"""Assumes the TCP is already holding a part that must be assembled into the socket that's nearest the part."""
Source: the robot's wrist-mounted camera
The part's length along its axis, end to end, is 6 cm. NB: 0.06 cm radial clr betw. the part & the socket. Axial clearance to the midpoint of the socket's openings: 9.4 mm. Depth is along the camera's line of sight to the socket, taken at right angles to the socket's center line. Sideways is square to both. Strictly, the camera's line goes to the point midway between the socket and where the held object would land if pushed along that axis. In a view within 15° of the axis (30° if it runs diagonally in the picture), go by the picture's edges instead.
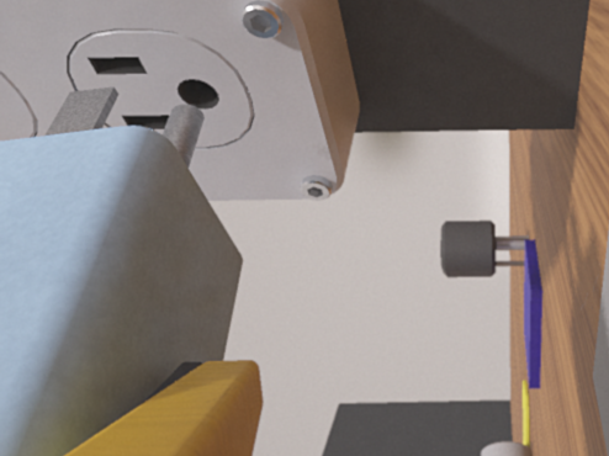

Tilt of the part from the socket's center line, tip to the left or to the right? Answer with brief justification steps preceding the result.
Tip at (150, 118)
30 mm back along its center line: (80, 286)
If it were straight, that would be at (50, 286)
The difference has a component of 26.4 px to the right
At about 9.5 px/mm, that's 26.4 / 9.5 = 2.8 mm
Its rear end leans asin(2.8 / 30) = 5° that way, so its tip points to the left
Final answer: Left

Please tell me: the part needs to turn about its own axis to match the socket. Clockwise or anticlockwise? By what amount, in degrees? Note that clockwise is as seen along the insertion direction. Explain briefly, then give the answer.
Across its tip, its midline runs from (96, 124) to (203, 111)
Matched to the socket, that would run from (95, 123) to (204, 113)
So it's rolled about 3° anticlockwise
Final answer: Clockwise, 3°

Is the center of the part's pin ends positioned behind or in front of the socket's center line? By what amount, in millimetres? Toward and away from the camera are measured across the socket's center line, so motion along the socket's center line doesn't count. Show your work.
Tip at (150, 118), socket at (164, 94)
Gap along the axis ≈ 9.4 mm
Pushed straight in, it lands at (172, 80)
Its miss has a component of 16.7 px toward the viewer
Scale that way ≈ 4.12 px/mm
Offset = 16.7 / 4.12 = 4.1 mm
Final answer: In front, 4.1 mm

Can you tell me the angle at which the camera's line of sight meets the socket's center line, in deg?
47°

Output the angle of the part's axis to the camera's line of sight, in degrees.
46°
